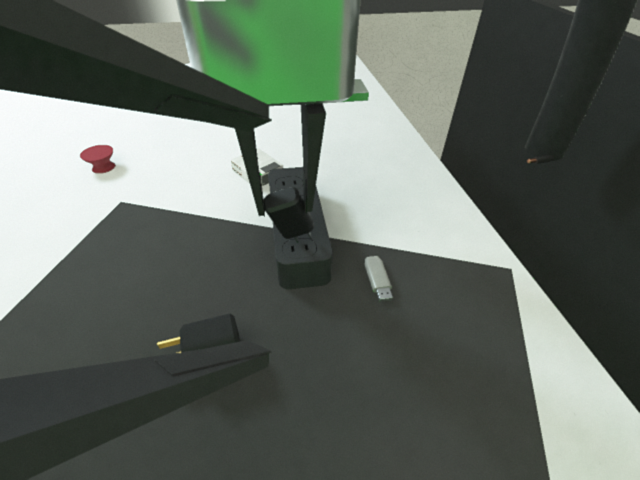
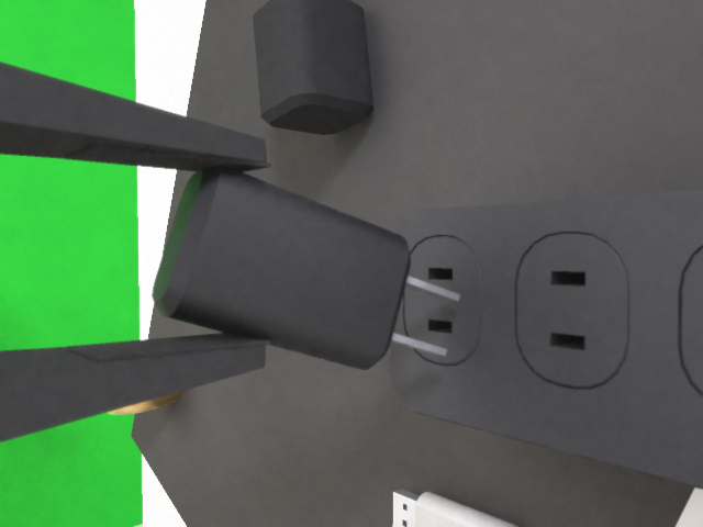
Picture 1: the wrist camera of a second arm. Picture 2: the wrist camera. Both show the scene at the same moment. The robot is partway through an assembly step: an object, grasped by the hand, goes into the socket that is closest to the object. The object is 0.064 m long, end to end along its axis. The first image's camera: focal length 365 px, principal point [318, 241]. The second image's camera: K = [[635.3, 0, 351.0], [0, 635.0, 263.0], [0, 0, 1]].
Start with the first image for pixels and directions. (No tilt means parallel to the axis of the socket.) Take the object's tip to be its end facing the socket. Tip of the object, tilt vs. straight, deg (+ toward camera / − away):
-15°
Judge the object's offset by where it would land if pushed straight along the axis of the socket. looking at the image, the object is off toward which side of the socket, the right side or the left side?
the right side
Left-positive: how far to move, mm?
4 mm
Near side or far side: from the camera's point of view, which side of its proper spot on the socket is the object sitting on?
Far side
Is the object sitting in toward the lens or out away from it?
out
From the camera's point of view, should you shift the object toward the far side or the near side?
The near side
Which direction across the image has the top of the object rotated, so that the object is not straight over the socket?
Left
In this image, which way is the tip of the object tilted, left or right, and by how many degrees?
Right, 16 degrees
